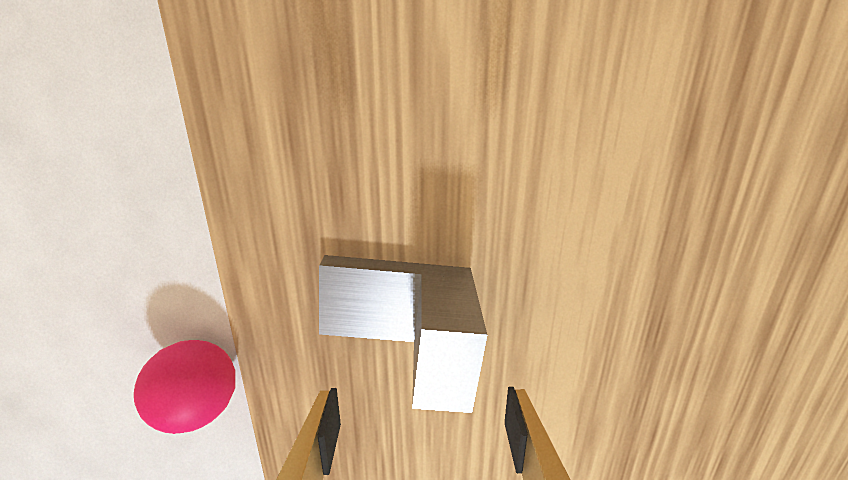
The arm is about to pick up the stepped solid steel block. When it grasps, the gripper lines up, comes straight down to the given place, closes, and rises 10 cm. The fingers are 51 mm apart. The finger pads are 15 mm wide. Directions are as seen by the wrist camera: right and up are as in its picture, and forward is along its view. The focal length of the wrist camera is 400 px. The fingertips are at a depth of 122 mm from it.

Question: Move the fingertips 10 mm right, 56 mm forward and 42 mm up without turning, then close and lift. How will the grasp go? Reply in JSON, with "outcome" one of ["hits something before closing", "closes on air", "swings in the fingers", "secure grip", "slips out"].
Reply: {"outcome": "closes on air"}

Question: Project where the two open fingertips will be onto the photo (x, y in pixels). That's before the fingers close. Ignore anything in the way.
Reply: (388, 258) and (503, 258)

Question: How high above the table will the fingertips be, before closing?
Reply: 24 mm

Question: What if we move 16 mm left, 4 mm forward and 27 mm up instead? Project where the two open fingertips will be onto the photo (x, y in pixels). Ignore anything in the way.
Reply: (289, 314) and (451, 313)

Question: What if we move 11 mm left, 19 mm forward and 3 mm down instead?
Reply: (320, 392) and (465, 391)

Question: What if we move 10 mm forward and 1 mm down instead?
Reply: (345, 397) and (499, 396)
